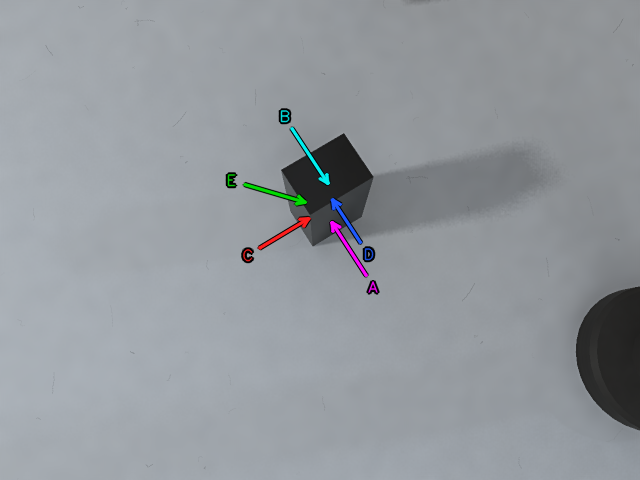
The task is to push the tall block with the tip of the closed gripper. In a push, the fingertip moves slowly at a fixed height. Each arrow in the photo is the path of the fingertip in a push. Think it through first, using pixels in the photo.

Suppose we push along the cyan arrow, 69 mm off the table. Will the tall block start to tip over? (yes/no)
Center of mass: (326, 196)
Path: (292, 128) to (327, 183)
The push is 69 mm up, and the edge of the base is 15 mm past the center of mass.
Tipping takes table friction over about 0.2, and most tables have more.
Answer: yes
